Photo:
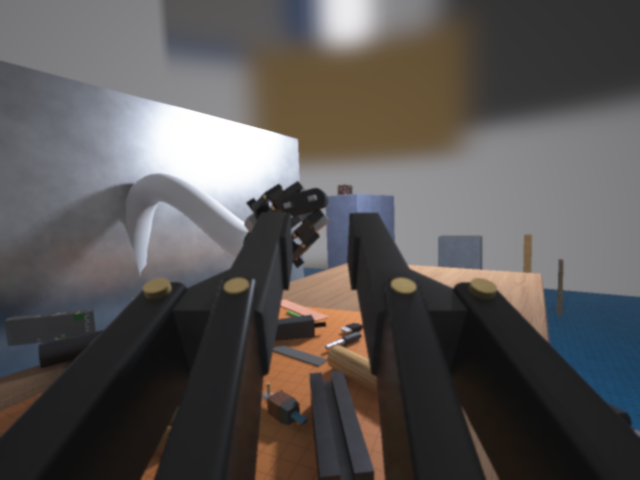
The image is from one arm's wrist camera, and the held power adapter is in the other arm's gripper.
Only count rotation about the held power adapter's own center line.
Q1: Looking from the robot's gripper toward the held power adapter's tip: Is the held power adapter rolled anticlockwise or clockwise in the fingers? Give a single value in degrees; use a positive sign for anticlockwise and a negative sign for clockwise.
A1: 22
